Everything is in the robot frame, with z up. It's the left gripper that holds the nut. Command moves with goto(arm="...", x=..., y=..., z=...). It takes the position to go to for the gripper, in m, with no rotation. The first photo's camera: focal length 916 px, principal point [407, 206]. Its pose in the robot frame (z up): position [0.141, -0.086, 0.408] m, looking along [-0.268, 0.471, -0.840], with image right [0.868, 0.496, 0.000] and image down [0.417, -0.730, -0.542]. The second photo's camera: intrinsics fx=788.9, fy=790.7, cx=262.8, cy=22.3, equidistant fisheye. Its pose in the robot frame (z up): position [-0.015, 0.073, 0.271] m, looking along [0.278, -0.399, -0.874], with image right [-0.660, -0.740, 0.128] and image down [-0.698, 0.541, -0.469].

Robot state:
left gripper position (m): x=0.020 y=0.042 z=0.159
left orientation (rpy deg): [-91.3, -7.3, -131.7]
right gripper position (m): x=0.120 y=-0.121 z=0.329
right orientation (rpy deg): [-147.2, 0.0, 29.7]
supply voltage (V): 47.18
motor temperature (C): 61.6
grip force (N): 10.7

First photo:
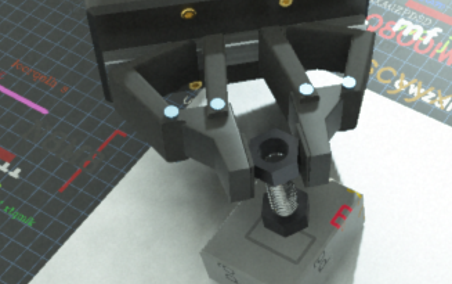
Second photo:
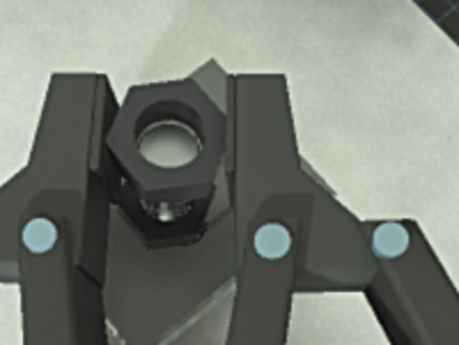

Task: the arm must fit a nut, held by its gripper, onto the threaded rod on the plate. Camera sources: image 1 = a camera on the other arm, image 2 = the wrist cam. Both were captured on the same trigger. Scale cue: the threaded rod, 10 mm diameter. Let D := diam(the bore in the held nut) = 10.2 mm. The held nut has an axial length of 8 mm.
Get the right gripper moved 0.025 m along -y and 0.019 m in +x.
goto(arm="right", x=0.139, y=-0.146, z=0.329)
